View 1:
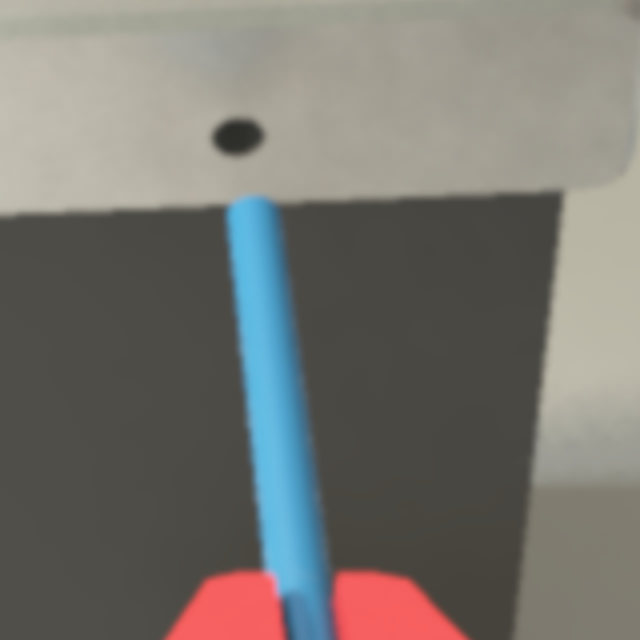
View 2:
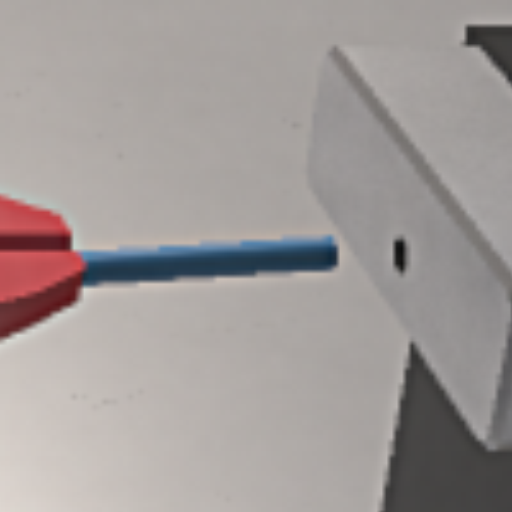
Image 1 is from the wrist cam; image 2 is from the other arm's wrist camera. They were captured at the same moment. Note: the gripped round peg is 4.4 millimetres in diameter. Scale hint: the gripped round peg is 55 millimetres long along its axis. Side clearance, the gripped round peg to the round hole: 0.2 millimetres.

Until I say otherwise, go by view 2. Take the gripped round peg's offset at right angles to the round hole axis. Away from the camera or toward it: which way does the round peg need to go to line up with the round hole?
away
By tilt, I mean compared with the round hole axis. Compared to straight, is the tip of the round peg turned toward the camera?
Yes
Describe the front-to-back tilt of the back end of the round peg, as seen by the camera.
Leaning away from the camera
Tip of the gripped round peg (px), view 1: [254, 213]
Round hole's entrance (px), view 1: [238, 137]
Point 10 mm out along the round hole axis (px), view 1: [249, 222]
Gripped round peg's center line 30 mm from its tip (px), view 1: [294, 545]
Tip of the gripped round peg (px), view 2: [332, 253]
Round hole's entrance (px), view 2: [400, 255]
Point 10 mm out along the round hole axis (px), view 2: [329, 257]
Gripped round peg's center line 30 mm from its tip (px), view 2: [108, 267]
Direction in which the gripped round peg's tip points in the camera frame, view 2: [0.95, -0.07, 0.30]
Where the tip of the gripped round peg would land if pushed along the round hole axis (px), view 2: [402, 251]
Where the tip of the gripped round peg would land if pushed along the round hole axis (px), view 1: [242, 130]
